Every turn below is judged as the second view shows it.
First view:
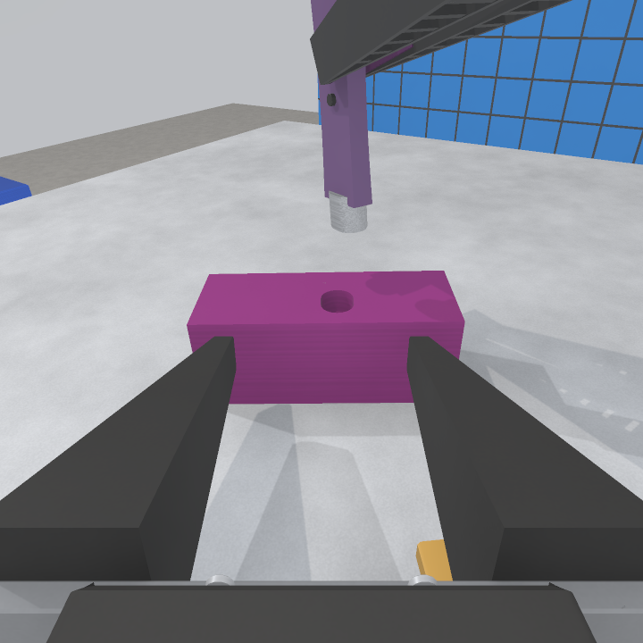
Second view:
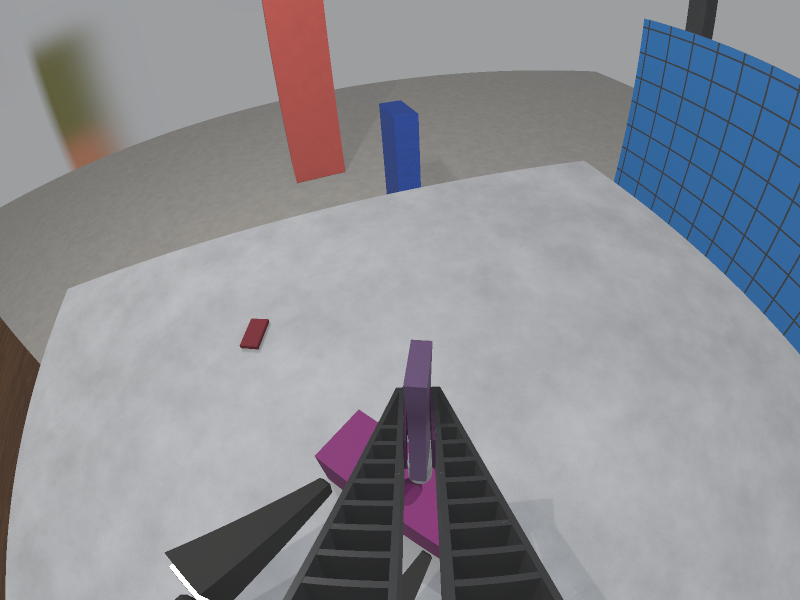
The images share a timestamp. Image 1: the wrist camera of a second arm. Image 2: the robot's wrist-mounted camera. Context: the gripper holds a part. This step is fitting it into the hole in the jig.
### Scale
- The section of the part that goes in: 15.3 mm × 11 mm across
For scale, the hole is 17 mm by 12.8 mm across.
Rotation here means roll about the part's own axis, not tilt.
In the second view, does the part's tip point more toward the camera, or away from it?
Away
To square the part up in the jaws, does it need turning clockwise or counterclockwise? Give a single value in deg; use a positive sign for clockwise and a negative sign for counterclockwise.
-7
